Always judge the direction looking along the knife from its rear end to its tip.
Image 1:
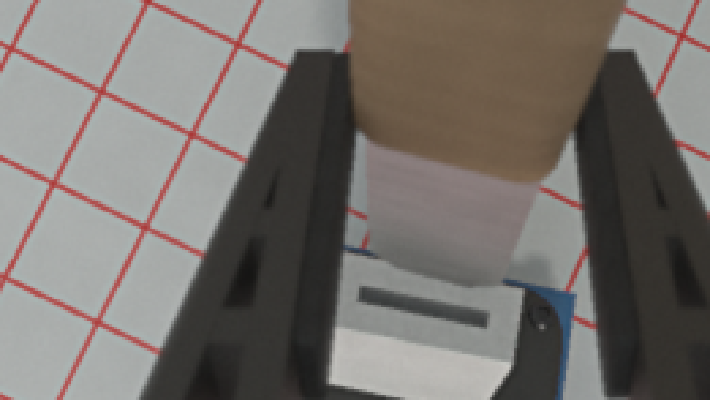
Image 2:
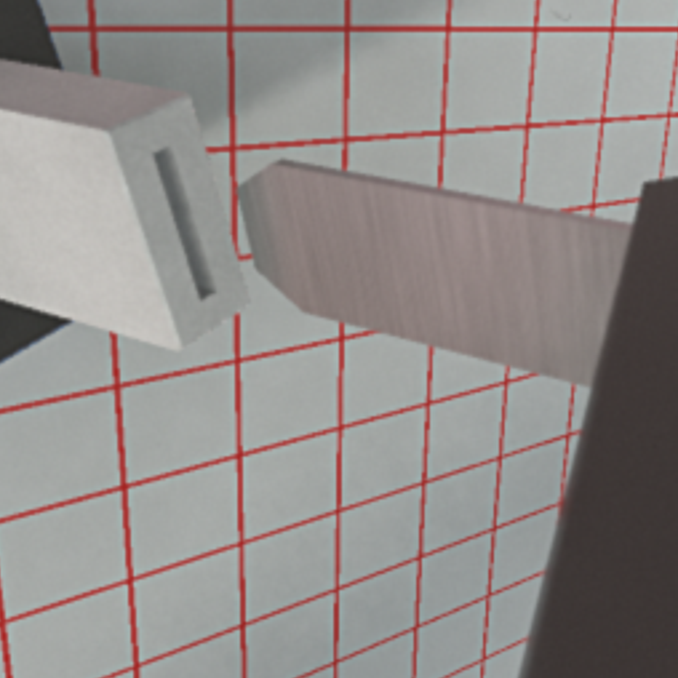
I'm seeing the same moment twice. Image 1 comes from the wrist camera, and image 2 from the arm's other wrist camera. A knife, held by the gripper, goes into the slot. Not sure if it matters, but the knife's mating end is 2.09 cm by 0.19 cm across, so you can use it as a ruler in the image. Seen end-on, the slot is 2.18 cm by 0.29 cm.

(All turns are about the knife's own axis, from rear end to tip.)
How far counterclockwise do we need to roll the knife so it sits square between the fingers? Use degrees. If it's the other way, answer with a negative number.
14
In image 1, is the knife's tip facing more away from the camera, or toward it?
Away
